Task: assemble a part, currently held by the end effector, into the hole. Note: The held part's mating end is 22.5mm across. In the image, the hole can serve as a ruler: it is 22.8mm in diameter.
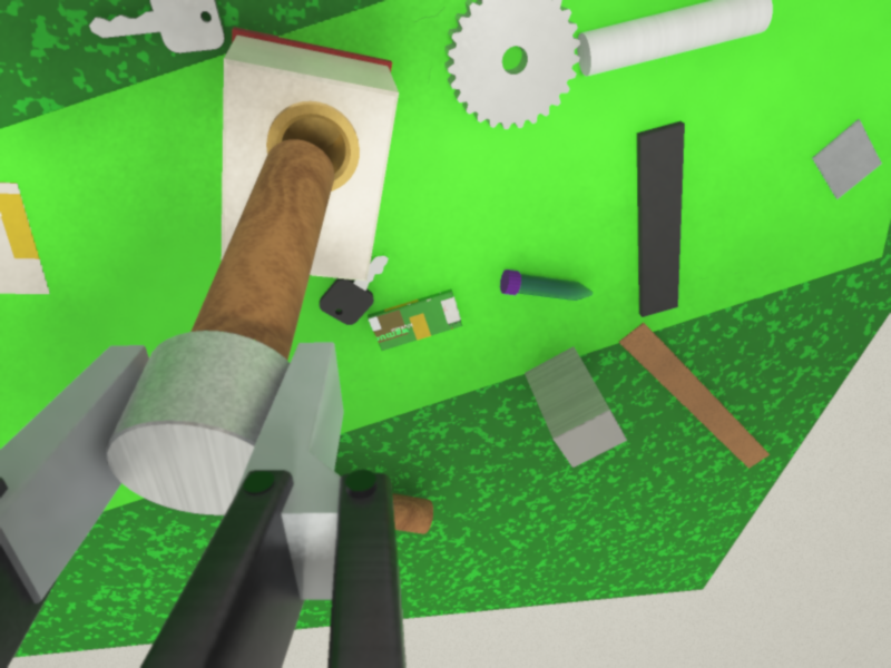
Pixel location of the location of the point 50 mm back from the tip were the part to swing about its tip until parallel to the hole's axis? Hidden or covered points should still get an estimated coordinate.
[296, 241]

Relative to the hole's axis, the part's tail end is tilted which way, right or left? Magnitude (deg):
left, 8°

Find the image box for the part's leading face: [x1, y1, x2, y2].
[265, 139, 334, 200]

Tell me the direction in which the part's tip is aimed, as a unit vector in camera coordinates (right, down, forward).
[-0.01, -0.71, 0.71]

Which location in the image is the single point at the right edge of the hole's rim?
[346, 154]

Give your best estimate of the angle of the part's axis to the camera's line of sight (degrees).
32°

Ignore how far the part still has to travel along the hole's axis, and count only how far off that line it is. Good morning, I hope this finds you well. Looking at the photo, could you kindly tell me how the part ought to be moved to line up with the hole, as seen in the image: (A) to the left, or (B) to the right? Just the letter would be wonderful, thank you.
B

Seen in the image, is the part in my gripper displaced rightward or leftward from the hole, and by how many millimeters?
Leftward, 4 mm

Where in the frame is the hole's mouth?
[313, 151]

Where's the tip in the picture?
[300, 171]

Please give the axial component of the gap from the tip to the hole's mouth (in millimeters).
21 mm

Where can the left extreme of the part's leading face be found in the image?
[265, 165]

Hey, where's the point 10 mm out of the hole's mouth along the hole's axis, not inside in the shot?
[313, 160]

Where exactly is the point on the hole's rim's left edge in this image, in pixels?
[280, 147]

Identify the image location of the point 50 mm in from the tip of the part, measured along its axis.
[267, 266]

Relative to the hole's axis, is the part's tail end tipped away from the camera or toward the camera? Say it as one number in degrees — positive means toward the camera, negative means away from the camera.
-10
